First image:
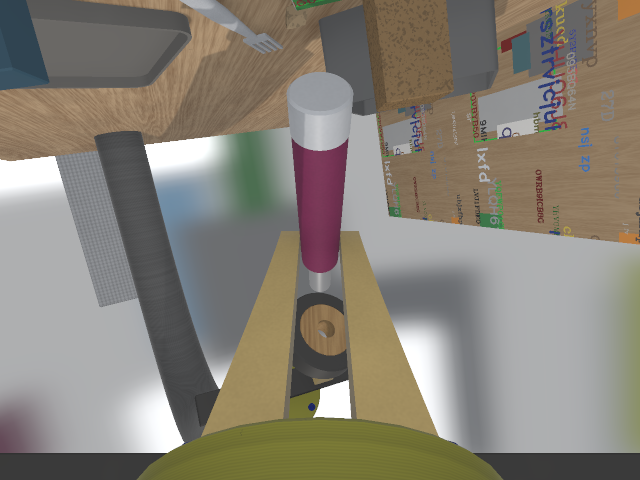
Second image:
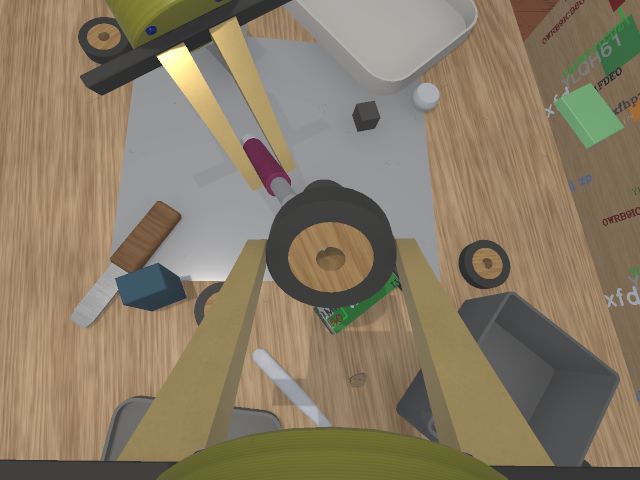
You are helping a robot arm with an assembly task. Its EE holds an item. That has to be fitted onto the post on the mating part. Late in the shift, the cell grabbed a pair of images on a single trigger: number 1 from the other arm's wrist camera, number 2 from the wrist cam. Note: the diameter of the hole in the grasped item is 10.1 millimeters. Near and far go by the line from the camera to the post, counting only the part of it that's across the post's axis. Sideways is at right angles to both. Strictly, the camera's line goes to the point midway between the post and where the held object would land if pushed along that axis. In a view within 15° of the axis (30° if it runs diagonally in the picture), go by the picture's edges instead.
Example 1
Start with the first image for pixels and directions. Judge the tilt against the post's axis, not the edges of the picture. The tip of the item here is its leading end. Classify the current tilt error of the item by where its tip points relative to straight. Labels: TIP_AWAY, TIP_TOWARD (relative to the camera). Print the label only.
TIP_AWAY
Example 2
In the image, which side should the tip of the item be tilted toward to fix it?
Left
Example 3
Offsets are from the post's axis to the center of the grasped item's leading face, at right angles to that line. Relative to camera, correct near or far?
Far
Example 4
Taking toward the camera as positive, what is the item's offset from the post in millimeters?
5.2 mm
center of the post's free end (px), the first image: (319, 282)
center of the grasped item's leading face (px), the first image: (326, 328)
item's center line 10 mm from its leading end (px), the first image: (319, 336)
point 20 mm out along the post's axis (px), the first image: (319, 300)
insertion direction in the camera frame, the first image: [0.00, -0.53, -0.85]
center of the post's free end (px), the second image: (291, 203)
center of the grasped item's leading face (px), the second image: (330, 240)
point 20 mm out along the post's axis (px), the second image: (305, 222)
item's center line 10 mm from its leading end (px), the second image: (330, 256)
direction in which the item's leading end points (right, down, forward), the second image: [0.02, -0.53, 0.85]
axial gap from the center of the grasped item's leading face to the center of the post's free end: 45.9 mm
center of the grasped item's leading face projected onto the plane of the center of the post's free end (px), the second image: (293, 191)
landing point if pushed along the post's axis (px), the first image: (327, 293)
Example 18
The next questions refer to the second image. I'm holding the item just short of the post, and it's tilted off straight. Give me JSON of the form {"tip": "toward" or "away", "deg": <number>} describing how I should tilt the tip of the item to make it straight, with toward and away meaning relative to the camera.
{"tip": "toward", "deg": 12}
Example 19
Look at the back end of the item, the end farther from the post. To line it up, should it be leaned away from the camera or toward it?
Away
